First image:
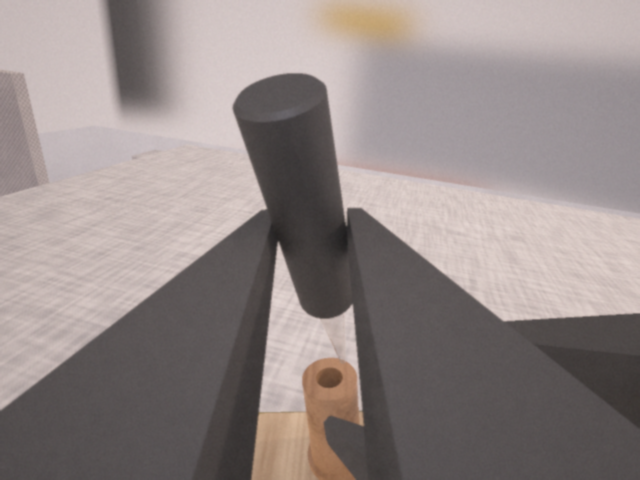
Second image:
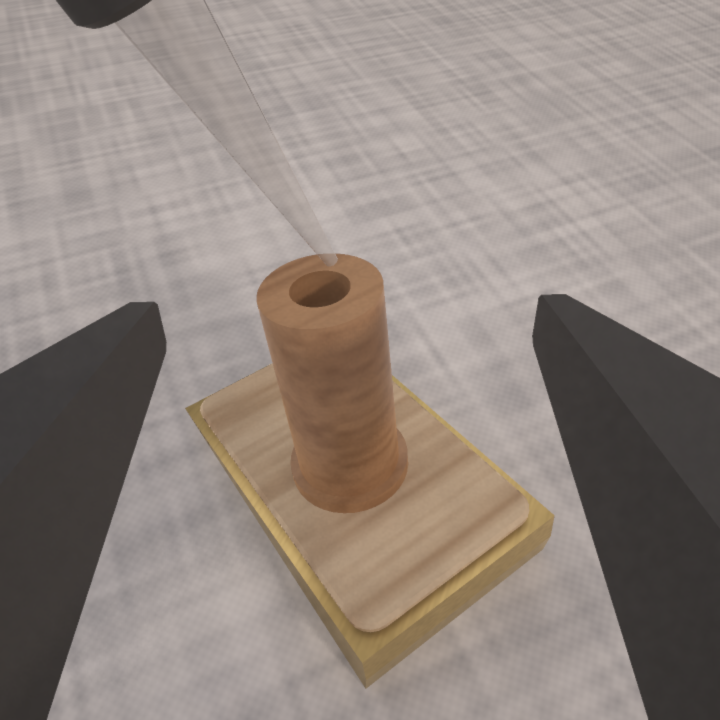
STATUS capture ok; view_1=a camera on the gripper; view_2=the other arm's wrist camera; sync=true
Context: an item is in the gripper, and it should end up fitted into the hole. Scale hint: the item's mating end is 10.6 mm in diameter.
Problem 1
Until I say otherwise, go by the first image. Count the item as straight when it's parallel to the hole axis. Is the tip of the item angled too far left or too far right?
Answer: Too far right
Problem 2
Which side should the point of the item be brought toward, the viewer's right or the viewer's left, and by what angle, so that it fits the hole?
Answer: The viewer's left, 5°
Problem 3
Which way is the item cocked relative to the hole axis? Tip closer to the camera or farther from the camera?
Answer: farther
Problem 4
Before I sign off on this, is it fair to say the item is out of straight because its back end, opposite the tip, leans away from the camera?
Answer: No
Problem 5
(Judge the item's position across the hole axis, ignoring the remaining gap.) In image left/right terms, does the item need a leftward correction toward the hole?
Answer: Yes
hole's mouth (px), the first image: (329, 377)
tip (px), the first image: (343, 361)
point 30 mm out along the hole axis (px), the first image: (323, 318)
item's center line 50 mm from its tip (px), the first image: (325, 287)
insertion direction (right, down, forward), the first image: [0.08, 0.90, 0.43]
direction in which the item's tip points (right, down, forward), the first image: [0.16, 0.68, 0.72]
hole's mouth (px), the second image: (319, 288)
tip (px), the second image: (331, 261)
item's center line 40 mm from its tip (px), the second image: (175, 31)
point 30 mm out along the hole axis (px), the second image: (290, 120)
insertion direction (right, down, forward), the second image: [0.10, 0.74, 0.67]
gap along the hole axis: 8.6 mm
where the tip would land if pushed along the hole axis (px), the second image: (338, 303)
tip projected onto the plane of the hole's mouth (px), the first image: (344, 377)
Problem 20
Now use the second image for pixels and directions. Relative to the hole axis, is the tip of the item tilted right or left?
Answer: right
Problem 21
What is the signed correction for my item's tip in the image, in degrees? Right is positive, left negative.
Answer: -20°
